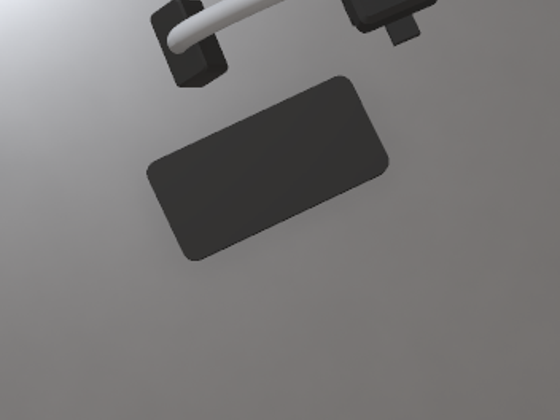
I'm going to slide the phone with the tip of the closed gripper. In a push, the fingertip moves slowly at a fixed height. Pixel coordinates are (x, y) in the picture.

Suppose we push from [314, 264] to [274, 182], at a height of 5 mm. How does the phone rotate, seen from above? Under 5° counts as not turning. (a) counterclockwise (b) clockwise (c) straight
c
